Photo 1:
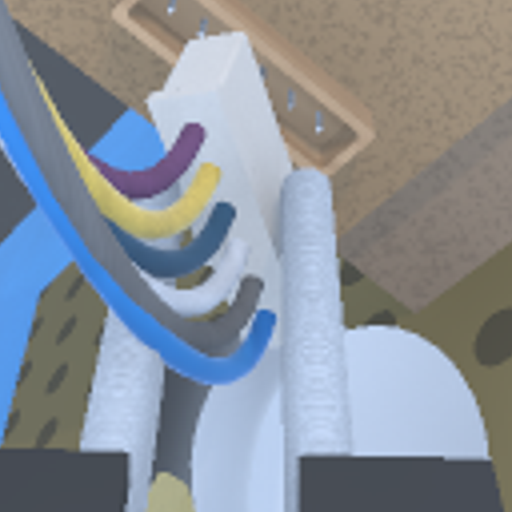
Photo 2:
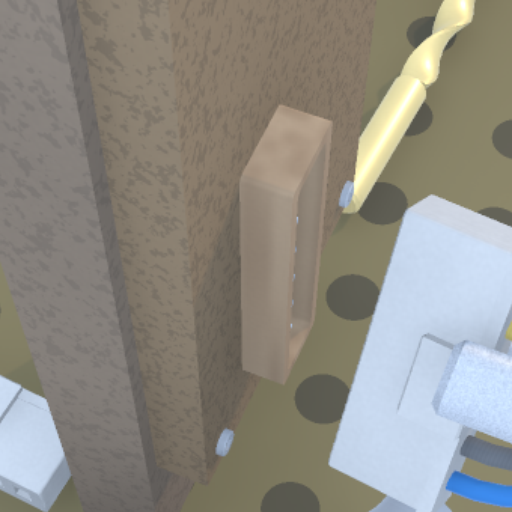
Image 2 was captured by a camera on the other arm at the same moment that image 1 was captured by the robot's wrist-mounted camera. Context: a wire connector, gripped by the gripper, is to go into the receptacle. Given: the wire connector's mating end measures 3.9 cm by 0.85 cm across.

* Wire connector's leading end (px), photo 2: [375, 337]
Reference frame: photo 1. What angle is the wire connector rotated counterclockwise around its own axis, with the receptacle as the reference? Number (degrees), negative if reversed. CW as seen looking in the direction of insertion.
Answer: -31
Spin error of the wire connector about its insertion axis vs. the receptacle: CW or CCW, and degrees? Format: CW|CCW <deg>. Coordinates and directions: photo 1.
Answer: CW 31
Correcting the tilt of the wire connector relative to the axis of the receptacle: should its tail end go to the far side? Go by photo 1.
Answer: No
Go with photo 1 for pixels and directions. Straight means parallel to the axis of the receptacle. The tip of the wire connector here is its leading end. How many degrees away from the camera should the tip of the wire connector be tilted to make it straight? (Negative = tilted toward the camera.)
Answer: 4°
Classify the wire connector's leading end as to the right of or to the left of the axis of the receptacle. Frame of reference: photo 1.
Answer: Right
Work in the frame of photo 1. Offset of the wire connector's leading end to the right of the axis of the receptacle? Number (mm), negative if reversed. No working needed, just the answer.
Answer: 2.5
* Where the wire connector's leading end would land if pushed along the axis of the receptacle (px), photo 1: [260, 110]
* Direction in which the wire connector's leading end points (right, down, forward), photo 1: [0.21, -0.47, 0.86]
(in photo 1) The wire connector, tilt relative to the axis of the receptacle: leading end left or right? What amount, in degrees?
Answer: Right, 10°
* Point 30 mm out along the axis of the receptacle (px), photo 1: [235, 196]
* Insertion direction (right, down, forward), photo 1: [0.04, -0.43, 0.90]
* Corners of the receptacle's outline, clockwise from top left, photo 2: [326, 139], [310, 324], [287, 371], [298, 195]
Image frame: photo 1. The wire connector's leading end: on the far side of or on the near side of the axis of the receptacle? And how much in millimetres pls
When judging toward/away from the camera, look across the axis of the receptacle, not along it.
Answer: Far side, 5.7 mm
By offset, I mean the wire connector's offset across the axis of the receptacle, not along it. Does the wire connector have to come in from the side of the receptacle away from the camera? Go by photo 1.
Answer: Yes
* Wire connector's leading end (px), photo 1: [258, 153]
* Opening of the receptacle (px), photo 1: [246, 76]
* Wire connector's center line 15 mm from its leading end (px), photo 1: [234, 222]
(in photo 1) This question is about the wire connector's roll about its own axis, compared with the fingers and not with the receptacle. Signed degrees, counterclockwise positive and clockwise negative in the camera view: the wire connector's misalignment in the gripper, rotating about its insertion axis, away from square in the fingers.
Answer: 18°
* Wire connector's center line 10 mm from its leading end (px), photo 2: [442, 367]
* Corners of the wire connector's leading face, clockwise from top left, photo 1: [186, 39], [245, 29], [323, 256], [269, 261]
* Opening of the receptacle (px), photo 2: [305, 268]
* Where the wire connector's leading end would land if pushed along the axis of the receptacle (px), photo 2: [295, 308]
